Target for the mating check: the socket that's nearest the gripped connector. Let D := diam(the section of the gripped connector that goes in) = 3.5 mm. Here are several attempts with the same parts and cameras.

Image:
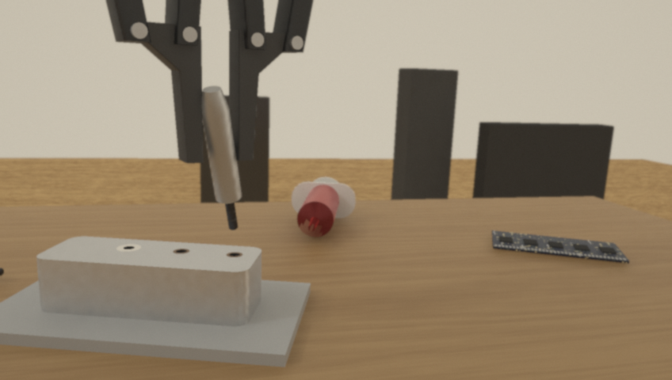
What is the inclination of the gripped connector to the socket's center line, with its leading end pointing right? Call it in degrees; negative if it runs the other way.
7

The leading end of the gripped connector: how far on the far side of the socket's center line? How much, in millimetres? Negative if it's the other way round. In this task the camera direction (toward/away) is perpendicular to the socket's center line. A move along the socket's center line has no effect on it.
-4.6

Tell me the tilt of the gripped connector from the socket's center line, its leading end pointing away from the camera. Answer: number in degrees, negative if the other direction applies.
18

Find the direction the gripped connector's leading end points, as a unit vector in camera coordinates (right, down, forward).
[0.03, 0.86, 0.52]

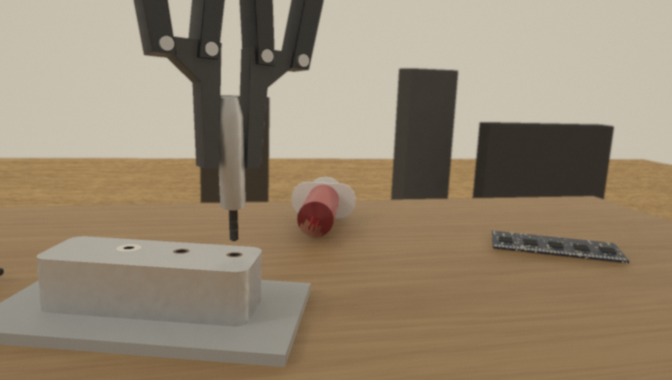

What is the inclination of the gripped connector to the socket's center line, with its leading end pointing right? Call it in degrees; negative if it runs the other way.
2

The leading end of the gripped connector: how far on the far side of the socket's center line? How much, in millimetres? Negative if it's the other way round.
-0.2

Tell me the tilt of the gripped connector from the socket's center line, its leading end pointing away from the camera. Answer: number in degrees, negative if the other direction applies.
6

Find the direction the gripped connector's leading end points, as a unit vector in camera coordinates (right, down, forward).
[-0.03, 0.95, 0.31]

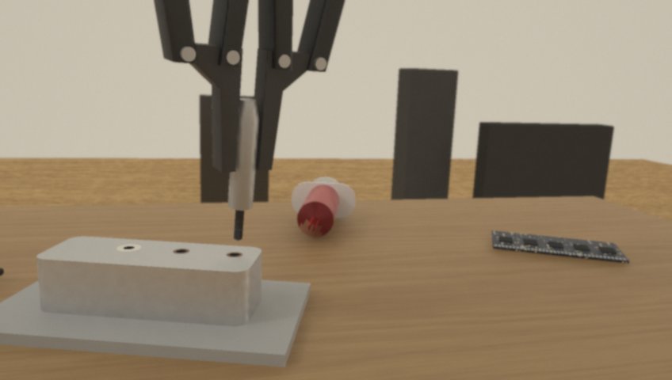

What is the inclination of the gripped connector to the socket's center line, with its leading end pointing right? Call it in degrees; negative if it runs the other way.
-3

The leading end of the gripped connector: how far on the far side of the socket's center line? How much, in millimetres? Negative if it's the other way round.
2.4

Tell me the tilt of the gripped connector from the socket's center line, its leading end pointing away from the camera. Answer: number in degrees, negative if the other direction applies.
8

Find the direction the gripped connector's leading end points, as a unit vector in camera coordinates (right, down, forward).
[-0.12, 0.94, 0.32]

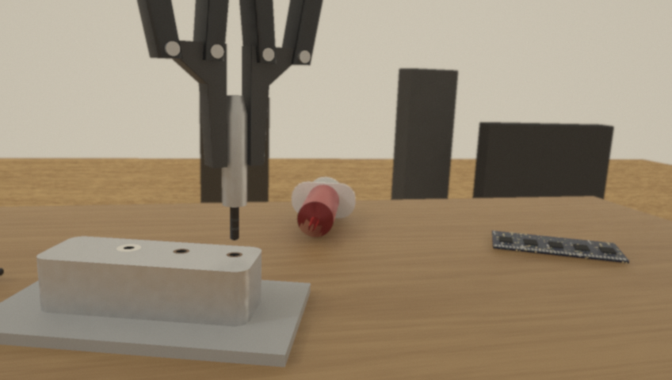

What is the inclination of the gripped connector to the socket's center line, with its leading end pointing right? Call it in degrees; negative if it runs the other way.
0

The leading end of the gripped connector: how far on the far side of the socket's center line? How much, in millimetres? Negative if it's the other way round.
0.0

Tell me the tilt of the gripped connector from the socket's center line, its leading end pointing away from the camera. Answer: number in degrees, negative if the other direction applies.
0

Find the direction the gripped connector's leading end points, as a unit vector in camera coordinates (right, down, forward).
[-0.04, 0.98, 0.20]

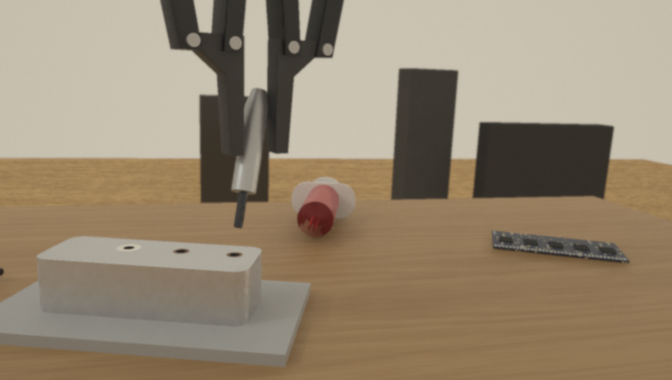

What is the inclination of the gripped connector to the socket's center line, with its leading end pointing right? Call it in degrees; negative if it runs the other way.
-9

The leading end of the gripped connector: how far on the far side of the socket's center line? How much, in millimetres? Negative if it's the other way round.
-3.6

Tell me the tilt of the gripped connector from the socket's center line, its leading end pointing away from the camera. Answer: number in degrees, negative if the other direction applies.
-21

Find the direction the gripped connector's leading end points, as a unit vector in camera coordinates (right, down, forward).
[-0.12, 0.98, -0.18]

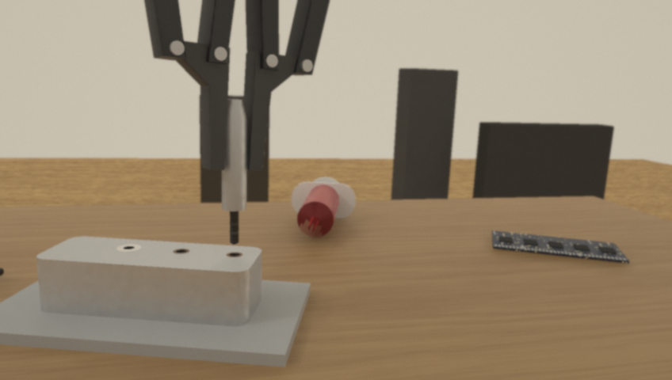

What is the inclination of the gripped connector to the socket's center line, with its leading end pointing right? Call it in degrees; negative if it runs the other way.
0

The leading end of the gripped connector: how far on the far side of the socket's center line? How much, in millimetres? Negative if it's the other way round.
0.1

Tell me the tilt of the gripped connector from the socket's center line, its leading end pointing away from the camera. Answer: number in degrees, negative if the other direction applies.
0

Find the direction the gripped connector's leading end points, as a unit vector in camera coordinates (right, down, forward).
[-0.04, 0.98, 0.20]

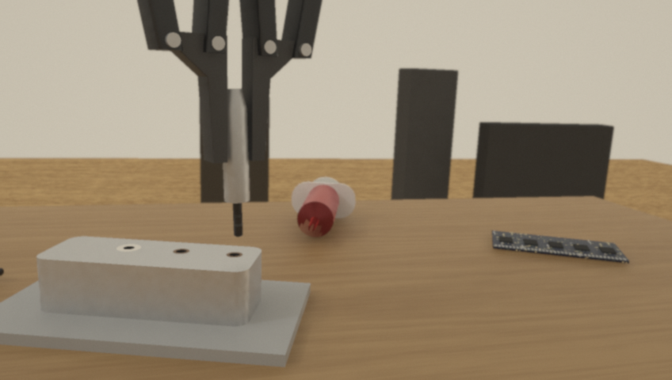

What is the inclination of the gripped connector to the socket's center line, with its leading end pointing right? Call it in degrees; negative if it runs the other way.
2

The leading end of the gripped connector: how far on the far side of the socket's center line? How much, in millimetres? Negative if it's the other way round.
-3.5

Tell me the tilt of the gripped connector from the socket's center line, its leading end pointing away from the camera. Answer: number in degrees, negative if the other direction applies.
1

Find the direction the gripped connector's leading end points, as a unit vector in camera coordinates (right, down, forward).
[-0.01, 0.97, 0.22]

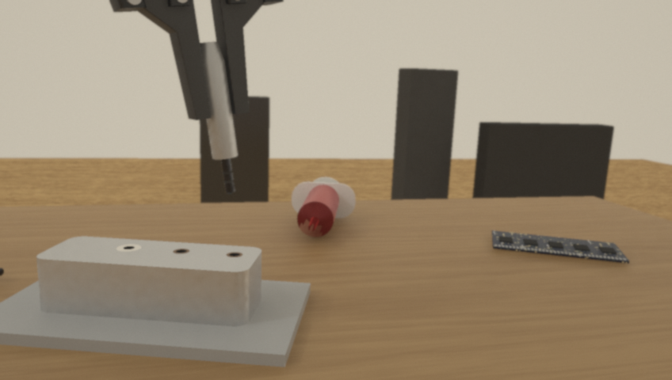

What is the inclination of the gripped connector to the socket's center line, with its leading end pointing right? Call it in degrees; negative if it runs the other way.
8

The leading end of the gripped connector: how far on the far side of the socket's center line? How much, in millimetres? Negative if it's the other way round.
-1.3

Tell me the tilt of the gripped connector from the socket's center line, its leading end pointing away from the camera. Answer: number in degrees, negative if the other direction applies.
2

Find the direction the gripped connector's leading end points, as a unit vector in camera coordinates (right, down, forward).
[0.09, 0.96, 0.26]
